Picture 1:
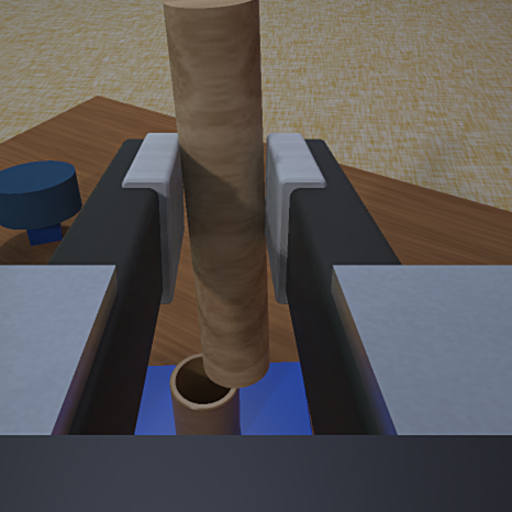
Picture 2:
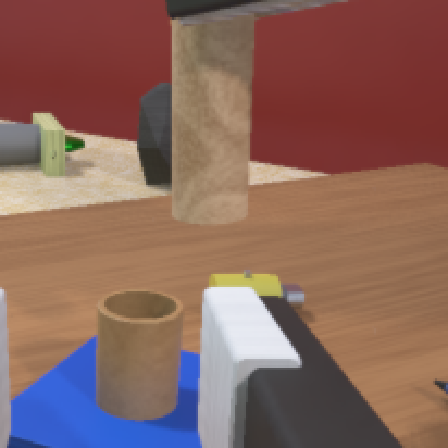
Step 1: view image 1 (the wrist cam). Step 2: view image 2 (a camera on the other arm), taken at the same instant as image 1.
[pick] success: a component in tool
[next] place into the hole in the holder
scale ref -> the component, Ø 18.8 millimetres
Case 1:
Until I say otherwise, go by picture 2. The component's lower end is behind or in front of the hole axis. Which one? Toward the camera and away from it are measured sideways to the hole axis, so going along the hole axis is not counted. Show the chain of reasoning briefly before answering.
Picture 2: tip at x=209, y=213, hole at x=140, y=304
Picture 1: tip at x=236, y=361, hole at x=204, y=379
Let g be the gap along the axis, d the offset away from picture 2's camera, and s the offset to the right in picture 2
s ≈ 16.0 mm
In picture 2 it looks 23.5 mm out along the axis: 0.93 g + 0.38 d - 0.02 s = 23.5
In picture 1 it looks 9.4 mm across the axis (right is positive): 0.96 d + 0.29 s = 9.4
Solving: g = 23.6 mm, d = 5.0 mm
=> behind

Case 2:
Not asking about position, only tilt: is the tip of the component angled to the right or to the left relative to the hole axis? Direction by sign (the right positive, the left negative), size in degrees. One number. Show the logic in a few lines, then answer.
Tip at x=209, y=213
30 mm back along its center line: x=211, y=88
If it were straight, that would be at x=220, y=88
The difference has a component of 8.5 px to the left
At about 4.29 px/mm, that's 8.5 / 4.29 = 2.0 mm
Its top leans asin(2.0 / 30) = 4° that way, so its tip points to the right
=> +4

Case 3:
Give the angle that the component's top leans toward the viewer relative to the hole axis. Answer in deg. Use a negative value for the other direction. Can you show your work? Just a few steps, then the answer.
If it were straight, the component would be seen about 74° from end-on
It's seen about 74° from end-on
Its top leans 74 - 74 = 0°
=> 0
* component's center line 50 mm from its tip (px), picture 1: x=226, y=212
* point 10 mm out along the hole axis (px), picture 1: x=202, y=358
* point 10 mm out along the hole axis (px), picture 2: x=142, y=268
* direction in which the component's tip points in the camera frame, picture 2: [0.04, 0.89, 0.46]
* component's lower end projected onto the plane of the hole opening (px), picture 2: x=202, y=301
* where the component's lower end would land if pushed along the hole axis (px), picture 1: x=237, y=413

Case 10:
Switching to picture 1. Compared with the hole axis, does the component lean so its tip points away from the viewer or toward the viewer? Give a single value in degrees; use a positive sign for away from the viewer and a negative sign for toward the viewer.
-3

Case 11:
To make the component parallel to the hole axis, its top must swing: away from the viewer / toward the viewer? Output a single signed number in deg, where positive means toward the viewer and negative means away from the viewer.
+3

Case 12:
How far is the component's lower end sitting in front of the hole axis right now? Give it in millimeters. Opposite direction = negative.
+13.5

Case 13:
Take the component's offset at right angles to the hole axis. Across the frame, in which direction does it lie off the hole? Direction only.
right

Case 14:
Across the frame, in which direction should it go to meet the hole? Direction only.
left
